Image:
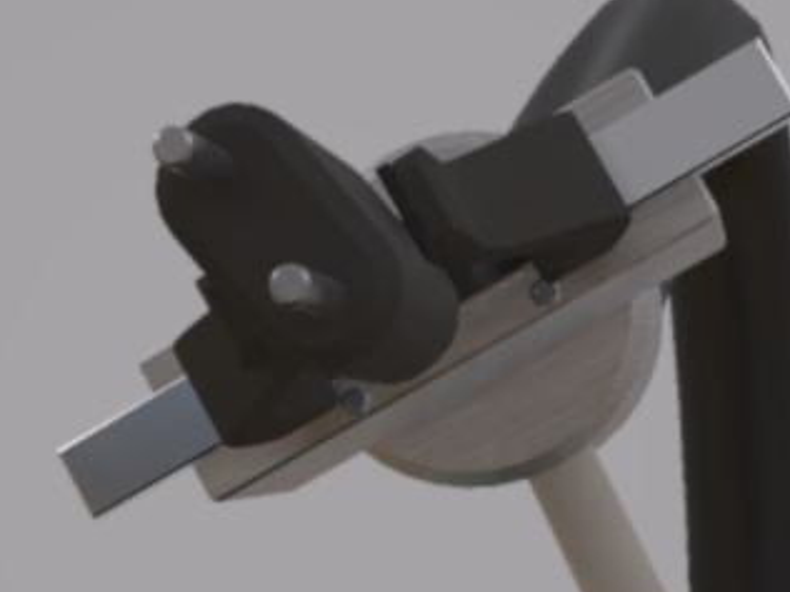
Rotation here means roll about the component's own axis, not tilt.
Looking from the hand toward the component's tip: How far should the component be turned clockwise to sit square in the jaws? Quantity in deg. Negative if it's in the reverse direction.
-11.5
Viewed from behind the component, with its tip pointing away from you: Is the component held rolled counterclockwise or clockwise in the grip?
Clockwise
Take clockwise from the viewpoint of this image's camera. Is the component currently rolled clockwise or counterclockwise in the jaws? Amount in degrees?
Counterclockwise, 11.5°
